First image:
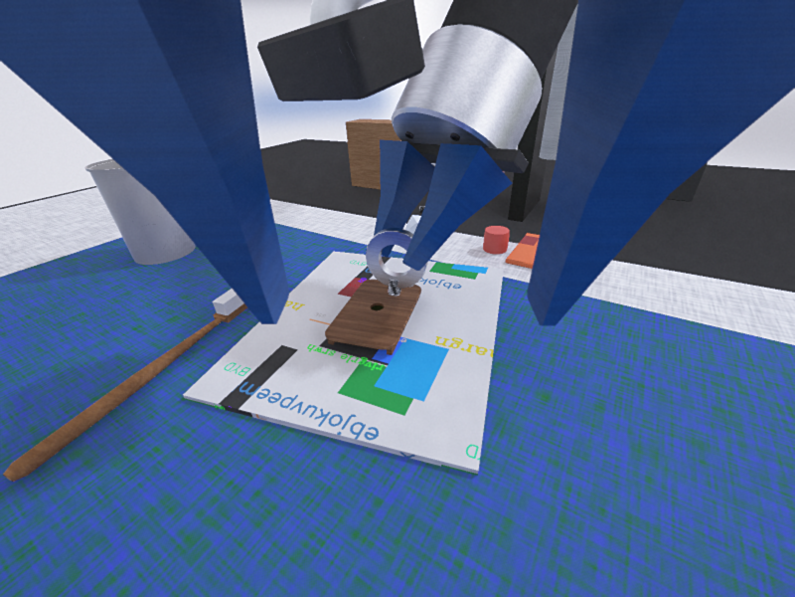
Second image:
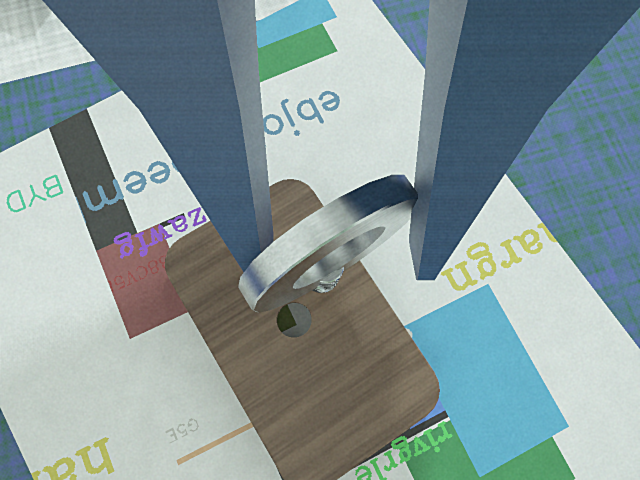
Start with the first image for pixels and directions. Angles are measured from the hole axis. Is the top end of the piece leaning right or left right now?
Right
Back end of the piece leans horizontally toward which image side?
Right
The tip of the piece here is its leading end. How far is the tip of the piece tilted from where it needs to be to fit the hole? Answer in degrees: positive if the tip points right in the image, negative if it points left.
-5°
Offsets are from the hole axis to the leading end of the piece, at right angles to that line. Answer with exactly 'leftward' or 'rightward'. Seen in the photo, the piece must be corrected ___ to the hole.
leftward
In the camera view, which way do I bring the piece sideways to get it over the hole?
To the left
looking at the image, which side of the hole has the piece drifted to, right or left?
right
